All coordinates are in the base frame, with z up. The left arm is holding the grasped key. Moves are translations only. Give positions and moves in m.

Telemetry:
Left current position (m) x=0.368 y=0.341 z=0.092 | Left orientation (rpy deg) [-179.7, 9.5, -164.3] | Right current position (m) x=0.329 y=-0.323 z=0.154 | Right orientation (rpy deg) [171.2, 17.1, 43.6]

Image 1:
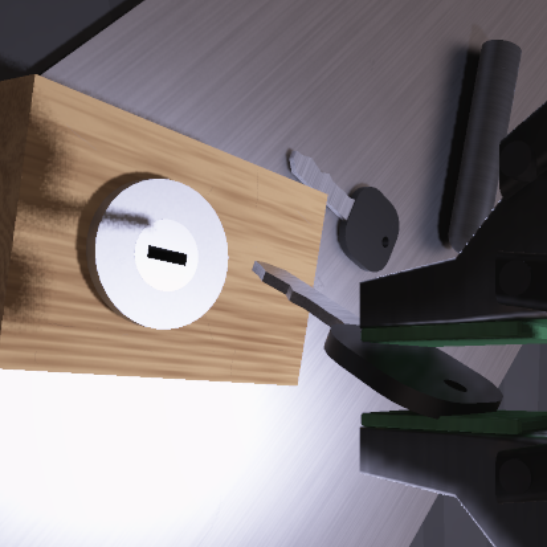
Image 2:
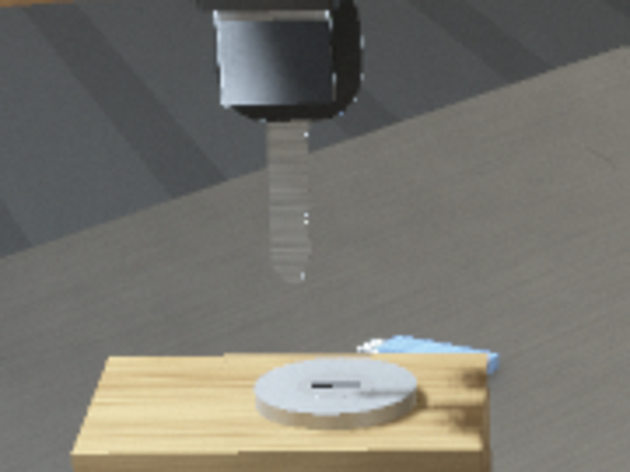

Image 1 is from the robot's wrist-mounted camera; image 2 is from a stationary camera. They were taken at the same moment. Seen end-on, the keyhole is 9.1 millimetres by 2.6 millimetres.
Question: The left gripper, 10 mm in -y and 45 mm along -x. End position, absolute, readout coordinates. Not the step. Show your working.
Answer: Now at x=0.368 y=0.341 z=0.092
Move by x=-0.045 y=-0.010 z=0.000
x: 0.368 - 0.045 = 0.323
y: 0.341 - 0.010 = 0.331
z: 0.092 + 0.000 = 0.092
Final answer: x=0.323 y=0.331 z=0.092
